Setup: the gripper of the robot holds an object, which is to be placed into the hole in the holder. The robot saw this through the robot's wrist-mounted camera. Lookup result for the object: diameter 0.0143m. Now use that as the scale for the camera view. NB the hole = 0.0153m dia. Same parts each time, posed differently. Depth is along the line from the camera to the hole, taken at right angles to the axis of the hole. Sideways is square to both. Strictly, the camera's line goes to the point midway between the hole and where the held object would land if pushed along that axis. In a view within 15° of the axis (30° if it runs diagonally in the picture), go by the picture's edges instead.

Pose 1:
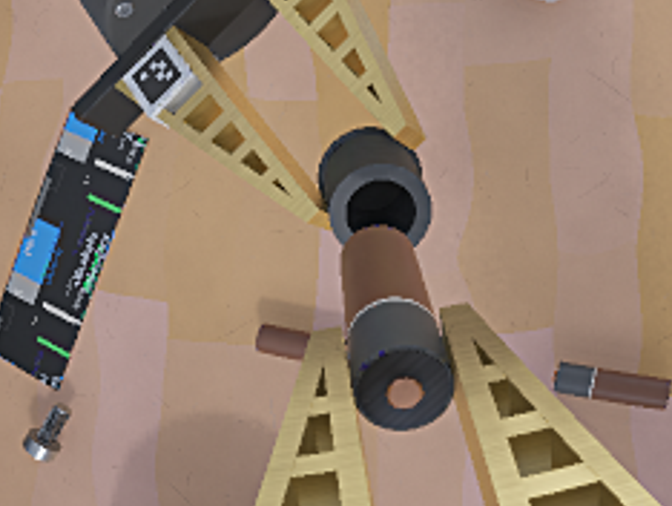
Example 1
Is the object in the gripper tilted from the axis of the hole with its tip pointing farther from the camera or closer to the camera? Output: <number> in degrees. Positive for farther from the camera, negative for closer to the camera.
+1

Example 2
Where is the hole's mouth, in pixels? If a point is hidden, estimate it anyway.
(380, 213)

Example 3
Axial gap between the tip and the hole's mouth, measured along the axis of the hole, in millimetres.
25.2 mm

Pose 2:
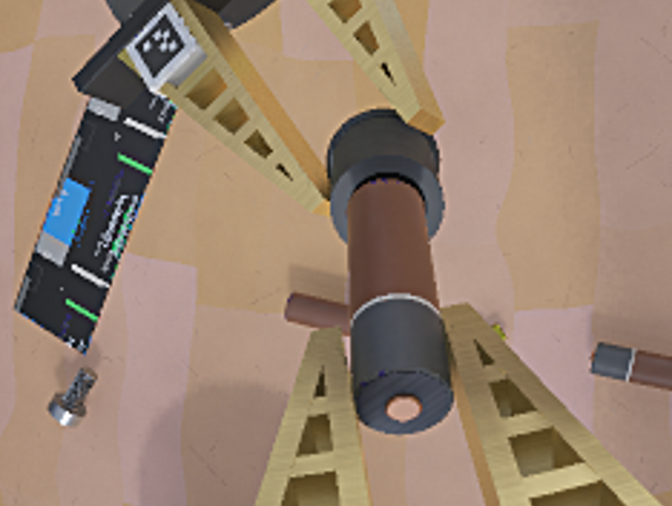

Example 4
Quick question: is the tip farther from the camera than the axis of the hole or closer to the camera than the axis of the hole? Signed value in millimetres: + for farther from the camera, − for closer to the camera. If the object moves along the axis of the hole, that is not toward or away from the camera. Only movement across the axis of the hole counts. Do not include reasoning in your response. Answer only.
-3.2

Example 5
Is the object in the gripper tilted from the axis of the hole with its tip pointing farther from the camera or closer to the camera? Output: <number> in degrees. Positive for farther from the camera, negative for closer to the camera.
-11

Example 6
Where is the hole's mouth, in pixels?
(387, 208)

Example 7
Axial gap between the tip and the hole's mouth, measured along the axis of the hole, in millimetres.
8.8 mm

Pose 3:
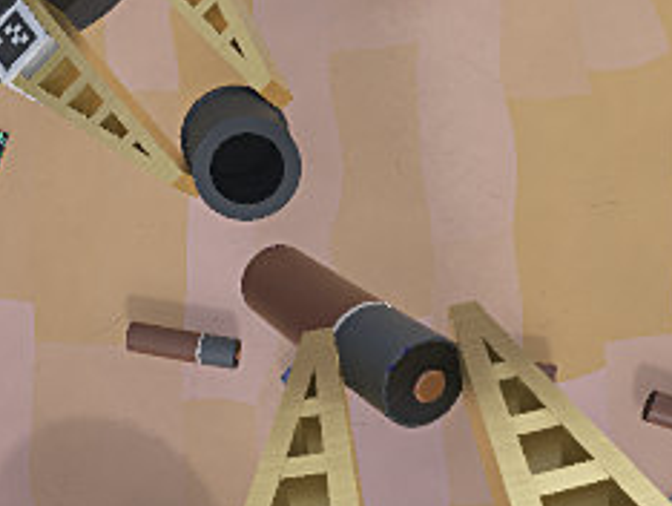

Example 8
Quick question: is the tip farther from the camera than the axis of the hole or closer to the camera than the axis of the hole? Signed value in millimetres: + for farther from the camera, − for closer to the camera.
+15.8

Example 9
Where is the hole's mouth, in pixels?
(247, 169)

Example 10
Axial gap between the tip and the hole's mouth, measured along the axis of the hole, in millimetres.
21.7 mm

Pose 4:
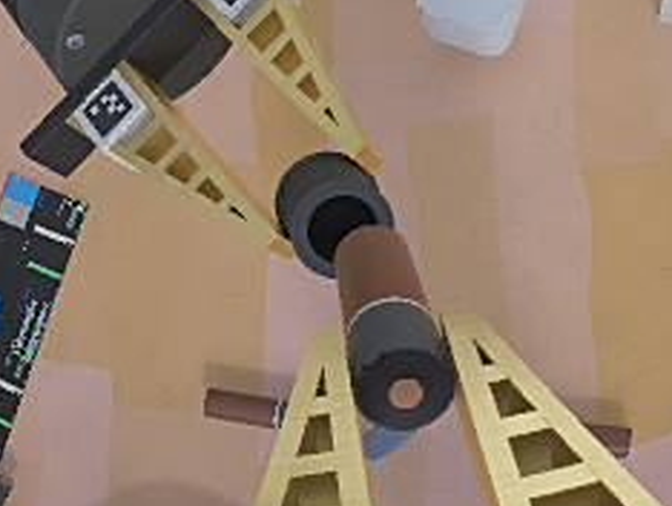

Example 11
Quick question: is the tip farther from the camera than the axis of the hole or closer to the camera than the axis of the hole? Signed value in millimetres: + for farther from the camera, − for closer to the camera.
+1.5

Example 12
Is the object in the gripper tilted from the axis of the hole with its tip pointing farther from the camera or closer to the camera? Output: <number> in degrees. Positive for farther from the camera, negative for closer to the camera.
-3

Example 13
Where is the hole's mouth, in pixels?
(343, 230)

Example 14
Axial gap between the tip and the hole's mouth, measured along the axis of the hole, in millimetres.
22.1 mm

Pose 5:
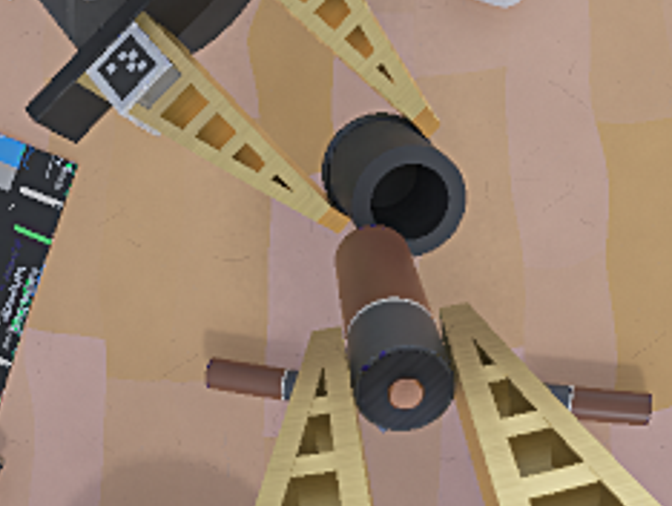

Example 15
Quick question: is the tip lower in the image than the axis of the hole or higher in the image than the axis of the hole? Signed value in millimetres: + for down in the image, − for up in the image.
+10.6

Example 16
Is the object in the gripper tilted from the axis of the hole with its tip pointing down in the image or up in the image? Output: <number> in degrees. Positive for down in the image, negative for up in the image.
-3

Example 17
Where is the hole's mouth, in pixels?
(410, 202)

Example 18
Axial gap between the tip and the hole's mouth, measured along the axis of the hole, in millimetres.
1.0 mm

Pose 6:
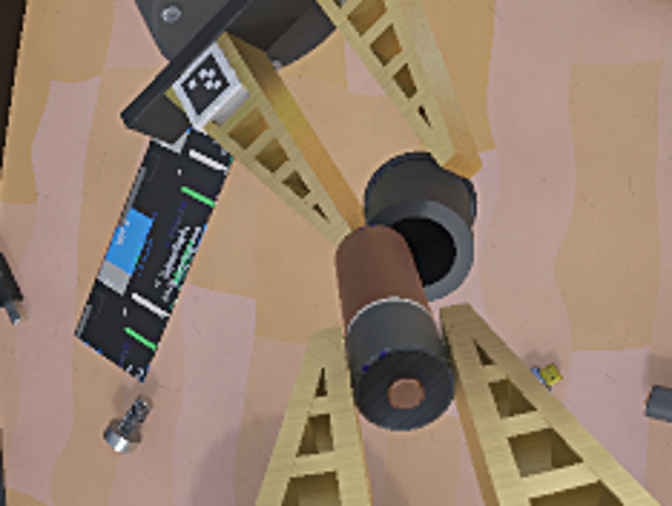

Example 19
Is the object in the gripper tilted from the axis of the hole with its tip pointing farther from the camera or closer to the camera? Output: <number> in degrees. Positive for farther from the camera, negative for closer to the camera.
+2

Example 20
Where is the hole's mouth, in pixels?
(416, 252)

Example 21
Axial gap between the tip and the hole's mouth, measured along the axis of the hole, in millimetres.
5.7 mm

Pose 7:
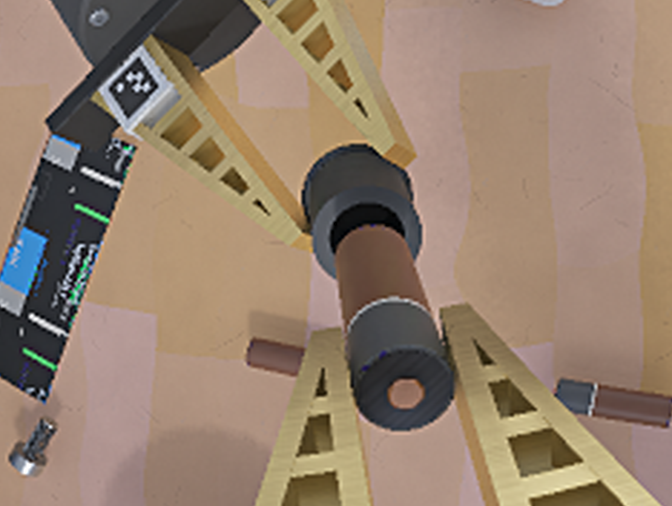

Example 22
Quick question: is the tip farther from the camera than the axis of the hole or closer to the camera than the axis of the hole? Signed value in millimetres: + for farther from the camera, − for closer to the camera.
0.0

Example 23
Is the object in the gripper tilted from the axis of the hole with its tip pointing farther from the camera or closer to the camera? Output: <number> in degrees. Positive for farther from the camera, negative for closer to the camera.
0

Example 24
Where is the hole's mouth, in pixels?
(367, 237)

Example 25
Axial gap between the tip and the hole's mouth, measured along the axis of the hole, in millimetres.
11.5 mm

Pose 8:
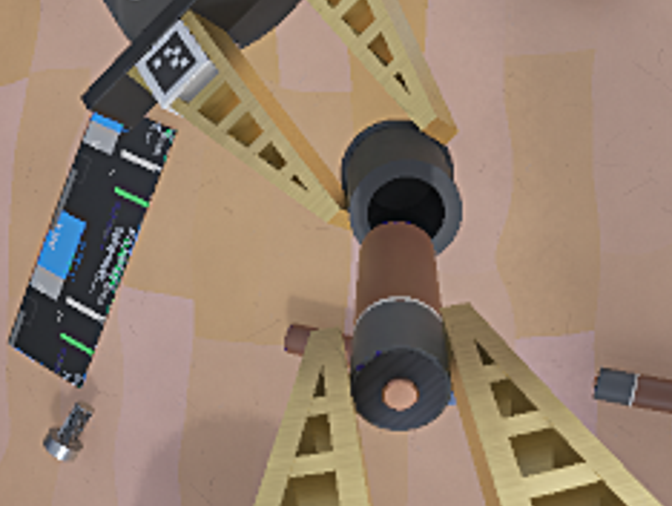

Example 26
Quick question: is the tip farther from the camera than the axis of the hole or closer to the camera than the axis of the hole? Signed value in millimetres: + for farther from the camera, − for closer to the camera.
+5.0

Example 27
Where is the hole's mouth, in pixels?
(406, 213)

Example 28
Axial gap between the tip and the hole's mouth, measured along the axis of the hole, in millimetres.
8.1 mm
